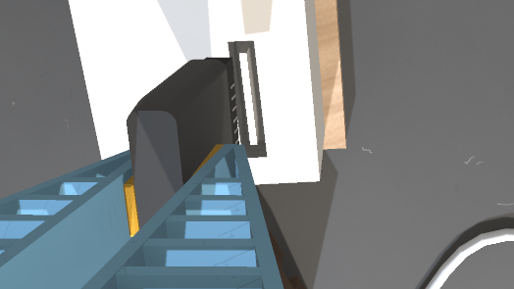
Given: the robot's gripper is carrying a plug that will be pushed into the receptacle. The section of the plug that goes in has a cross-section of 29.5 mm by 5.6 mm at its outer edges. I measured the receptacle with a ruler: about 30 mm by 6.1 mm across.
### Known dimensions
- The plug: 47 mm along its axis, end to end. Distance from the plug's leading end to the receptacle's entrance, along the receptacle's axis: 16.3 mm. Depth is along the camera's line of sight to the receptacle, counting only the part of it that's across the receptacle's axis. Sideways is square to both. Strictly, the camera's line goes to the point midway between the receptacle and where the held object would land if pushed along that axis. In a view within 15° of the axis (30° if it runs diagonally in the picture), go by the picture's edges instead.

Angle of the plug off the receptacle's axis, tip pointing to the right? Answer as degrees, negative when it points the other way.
6
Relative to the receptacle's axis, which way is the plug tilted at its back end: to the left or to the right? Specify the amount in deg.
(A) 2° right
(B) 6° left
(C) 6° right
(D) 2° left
B
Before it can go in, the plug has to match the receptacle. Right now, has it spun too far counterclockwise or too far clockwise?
clockwise
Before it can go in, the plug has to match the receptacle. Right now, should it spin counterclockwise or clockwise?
counterclockwise
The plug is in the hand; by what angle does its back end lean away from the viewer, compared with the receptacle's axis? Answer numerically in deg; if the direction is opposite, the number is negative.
-2
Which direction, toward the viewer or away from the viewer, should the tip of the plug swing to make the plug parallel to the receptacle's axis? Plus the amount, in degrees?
2° toward
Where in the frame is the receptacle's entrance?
(248,101)
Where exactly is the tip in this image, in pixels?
(225,122)
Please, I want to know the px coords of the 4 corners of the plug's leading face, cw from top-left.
(206,56), (232,57), (242,183), (218,183)
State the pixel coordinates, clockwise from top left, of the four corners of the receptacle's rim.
(227,41), (253,40), (267,157), (242,158)
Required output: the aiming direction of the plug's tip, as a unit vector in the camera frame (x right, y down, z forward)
[-0.01, -0.34, 0.94]
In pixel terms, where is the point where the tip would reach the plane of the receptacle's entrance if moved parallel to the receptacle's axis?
(235,97)
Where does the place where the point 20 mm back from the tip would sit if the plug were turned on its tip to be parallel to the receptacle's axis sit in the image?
(210,157)
